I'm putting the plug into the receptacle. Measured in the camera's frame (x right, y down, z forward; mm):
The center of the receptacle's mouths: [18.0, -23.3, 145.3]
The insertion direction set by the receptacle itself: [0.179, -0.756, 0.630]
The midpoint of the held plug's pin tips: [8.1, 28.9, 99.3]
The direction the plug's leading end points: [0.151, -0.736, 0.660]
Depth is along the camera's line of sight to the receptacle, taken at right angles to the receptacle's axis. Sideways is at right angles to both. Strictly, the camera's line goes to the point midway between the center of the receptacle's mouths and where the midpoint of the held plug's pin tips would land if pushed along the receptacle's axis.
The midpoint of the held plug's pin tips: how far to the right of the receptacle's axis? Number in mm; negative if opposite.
+3
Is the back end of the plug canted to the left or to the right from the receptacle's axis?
Right
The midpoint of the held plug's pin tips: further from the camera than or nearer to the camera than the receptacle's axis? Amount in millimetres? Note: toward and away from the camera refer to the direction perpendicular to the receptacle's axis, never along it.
Nearer, 2 mm
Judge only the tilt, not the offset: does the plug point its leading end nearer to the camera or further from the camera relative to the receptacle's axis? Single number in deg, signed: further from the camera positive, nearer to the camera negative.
+2
